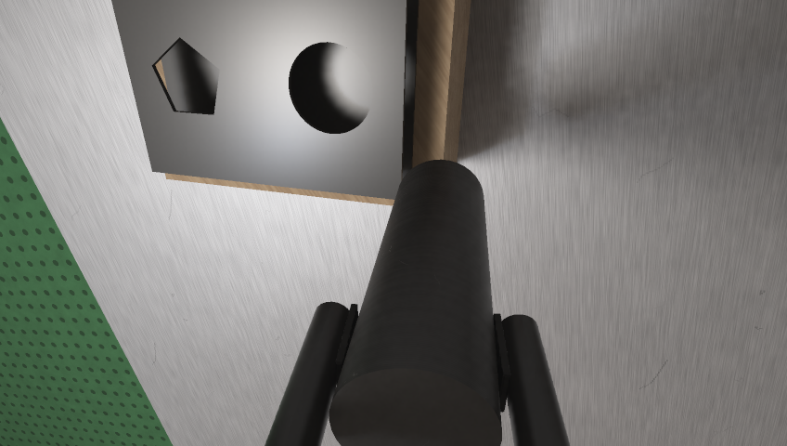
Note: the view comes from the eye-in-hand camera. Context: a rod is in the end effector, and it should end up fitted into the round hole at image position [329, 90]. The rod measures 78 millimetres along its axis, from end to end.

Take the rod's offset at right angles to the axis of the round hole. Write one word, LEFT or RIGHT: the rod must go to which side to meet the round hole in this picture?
LEFT
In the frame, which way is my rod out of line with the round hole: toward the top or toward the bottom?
bottom
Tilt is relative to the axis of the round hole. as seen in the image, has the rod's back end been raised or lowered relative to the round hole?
it's been lowered.
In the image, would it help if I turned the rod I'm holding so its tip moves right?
Yes
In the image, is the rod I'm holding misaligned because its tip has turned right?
No
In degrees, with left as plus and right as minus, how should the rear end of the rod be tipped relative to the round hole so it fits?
+5°
